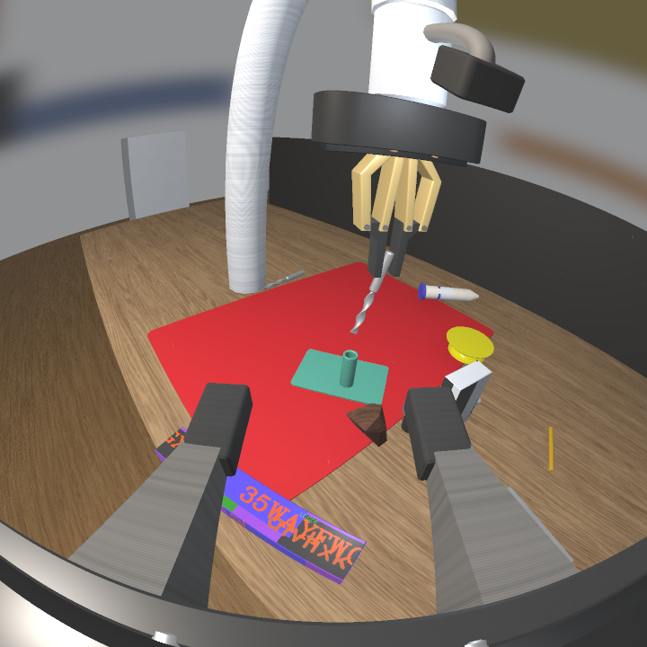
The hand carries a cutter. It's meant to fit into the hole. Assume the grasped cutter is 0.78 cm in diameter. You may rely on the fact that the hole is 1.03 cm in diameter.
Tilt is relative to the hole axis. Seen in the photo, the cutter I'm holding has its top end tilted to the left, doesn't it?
No

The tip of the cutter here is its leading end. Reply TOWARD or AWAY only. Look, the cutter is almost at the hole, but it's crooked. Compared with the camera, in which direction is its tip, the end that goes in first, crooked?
TOWARD
